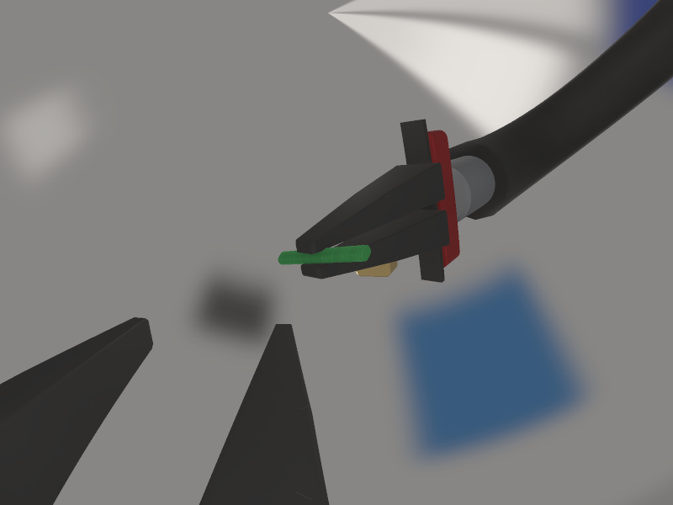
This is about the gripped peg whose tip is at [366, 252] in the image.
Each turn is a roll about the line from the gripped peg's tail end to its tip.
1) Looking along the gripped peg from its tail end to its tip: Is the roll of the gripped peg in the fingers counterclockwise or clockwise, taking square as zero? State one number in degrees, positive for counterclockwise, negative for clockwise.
-28.2
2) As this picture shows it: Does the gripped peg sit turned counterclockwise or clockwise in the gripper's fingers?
counterclockwise
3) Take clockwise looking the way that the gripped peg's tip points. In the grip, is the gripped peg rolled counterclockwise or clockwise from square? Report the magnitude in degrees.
clockwise, 28.2°
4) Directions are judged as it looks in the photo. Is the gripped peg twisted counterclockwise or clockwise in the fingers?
counterclockwise
